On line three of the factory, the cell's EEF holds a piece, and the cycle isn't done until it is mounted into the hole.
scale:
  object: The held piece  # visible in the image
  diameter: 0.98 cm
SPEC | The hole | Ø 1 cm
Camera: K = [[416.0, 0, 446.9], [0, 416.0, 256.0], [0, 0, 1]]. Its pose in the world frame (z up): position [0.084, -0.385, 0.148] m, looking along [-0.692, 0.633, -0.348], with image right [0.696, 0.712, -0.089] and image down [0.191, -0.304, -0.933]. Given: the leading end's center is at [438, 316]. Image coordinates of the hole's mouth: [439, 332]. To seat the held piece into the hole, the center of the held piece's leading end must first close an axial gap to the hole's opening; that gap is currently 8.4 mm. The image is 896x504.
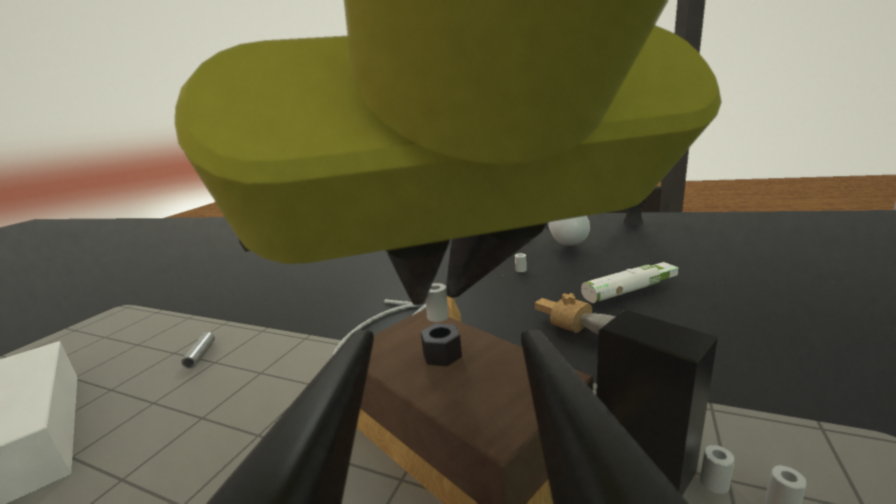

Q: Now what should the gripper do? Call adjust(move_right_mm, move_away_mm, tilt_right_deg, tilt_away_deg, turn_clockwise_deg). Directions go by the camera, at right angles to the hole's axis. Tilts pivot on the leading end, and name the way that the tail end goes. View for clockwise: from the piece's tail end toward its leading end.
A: adjust(0.0, 0.0, 0, 0, 0)

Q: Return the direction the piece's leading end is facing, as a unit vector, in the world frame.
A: [0.00, 0.00, -1.00]

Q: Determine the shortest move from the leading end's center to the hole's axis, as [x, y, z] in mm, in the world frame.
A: [0.0, 0.0, 0.0]

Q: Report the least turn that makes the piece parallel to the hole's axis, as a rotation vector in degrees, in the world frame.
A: [0, 0, 0]
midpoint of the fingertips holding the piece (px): [435, 295]
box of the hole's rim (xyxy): [429, 327, 450, 338]
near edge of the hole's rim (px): [440, 338]
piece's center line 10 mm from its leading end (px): [435, 296]
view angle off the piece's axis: 61.6 deg
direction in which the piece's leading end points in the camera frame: [0.09, 0.93, 0.35]
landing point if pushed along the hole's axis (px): [439, 332]
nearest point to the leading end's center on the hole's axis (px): [438, 316]
